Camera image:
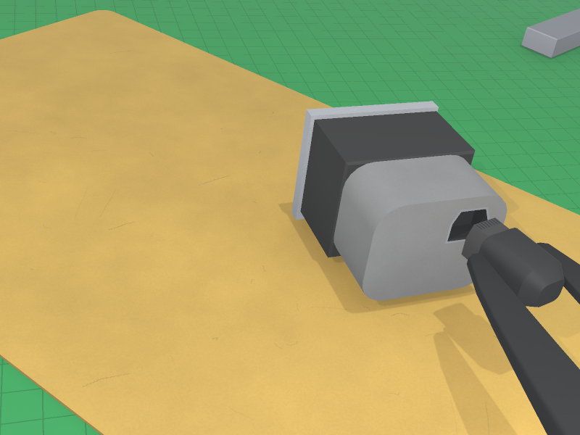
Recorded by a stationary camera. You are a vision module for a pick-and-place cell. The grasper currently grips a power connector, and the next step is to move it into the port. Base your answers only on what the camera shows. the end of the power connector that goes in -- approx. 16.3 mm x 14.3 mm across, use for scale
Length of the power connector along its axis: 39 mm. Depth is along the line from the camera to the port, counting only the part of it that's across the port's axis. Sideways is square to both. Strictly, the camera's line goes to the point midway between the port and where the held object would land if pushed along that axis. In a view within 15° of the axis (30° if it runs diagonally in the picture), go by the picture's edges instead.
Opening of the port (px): (469, 225)
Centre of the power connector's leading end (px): (480, 234)
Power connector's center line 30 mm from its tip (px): (533, 279)
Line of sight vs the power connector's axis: 59 degrees
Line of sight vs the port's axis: 50 degrees
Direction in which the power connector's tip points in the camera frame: [-0.51, -0.55, 0.66]
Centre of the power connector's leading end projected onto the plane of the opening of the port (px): (469, 222)
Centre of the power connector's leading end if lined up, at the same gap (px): (479, 237)
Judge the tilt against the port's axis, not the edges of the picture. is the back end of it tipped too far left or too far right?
right
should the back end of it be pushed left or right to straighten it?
left
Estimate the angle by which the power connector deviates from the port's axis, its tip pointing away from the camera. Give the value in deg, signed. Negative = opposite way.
-8
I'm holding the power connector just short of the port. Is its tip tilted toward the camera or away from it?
Toward the camera.
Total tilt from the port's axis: 12 degrees
